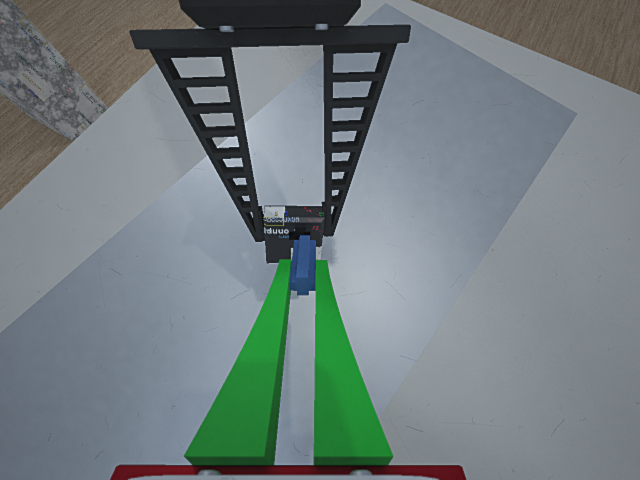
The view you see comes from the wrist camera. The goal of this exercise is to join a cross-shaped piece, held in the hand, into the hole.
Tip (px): [305, 244]
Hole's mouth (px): [299, 235]
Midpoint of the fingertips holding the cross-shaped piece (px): [303, 267]
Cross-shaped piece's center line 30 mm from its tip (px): [302, 281]
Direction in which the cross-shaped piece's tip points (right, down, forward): [0.00, -0.62, 0.79]
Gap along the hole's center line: 10 mm
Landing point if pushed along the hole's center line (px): [304, 233]
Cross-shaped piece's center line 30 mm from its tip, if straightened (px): [308, 281]
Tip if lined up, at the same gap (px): [300, 246]
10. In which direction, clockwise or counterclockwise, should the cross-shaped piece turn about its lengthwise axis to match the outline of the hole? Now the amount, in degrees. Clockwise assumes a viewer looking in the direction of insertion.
Clockwise, 3°
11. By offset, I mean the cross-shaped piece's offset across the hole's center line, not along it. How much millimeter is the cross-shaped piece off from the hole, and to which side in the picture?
3 mm to the right
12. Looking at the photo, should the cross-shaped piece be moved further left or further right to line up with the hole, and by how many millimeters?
Further left, 3 mm
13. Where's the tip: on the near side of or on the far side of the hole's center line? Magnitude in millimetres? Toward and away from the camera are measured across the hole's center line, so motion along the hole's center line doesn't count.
Near side, 1 mm
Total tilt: 6°
